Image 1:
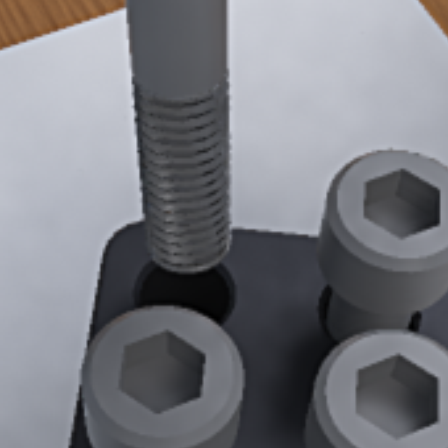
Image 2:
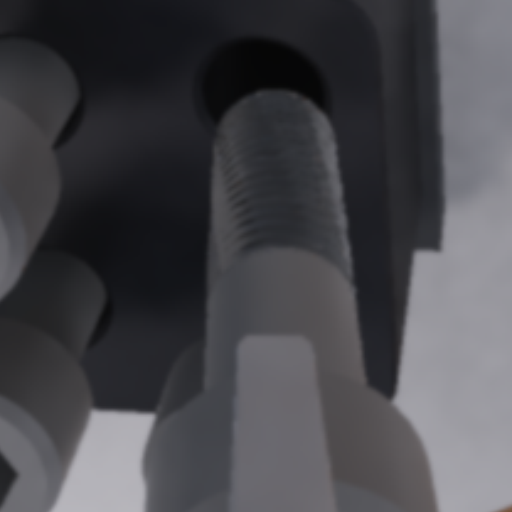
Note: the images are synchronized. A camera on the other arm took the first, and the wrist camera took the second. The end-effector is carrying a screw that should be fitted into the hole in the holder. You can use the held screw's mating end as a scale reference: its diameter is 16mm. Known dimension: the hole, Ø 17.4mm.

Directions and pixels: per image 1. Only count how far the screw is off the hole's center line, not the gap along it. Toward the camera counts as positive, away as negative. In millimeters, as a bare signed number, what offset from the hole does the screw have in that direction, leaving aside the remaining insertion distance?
-4
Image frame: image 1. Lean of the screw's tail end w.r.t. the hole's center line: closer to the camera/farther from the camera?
farther
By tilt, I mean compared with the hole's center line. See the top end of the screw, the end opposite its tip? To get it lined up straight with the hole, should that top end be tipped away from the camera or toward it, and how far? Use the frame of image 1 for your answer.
Toward the camera, 11 degrees.
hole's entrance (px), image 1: (185, 293)
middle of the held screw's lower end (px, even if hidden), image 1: (188, 244)
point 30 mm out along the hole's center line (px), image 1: (187, 201)
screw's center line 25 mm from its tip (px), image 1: (183, 140)
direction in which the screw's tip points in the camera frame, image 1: [0.02, 0.66, 0.75]
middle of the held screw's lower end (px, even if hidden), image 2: (274, 143)
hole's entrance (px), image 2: (261, 99)
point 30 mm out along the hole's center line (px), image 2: (219, 221)
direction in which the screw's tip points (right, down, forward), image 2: [0.00, -0.27, 0.96]
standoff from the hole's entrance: 12 mm
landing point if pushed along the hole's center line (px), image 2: (287, 100)
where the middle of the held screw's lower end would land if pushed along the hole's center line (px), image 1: (187, 277)
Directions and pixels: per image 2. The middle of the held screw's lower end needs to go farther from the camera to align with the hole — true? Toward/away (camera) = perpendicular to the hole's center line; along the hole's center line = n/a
yes
